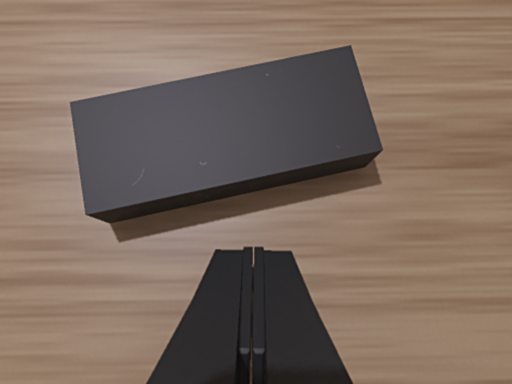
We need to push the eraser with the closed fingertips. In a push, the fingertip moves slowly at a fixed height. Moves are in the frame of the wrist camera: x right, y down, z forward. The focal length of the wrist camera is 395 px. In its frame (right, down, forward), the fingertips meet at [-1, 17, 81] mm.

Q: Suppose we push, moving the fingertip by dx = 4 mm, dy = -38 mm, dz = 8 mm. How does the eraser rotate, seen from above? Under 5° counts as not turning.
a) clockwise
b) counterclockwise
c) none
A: b

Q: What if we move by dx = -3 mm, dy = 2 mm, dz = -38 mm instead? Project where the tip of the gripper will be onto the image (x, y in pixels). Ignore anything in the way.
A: [219, 363]

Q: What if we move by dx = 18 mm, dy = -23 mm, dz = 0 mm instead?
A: [341, 163]

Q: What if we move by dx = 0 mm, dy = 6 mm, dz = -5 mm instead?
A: [252, 309]
